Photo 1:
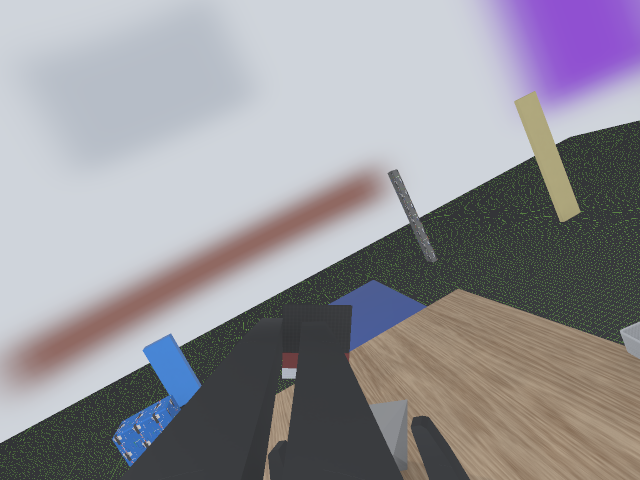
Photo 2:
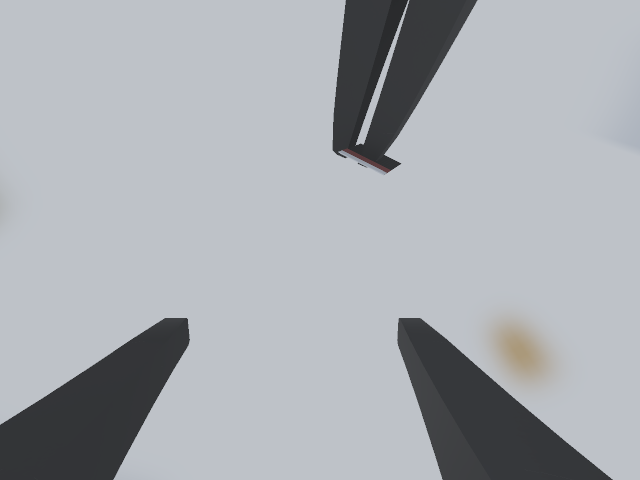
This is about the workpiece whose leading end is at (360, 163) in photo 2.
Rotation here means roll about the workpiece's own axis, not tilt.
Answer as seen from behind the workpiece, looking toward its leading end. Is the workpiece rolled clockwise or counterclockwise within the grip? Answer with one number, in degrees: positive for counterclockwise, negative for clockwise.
3
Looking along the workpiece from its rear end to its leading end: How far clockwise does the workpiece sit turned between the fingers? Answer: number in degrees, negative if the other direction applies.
-3
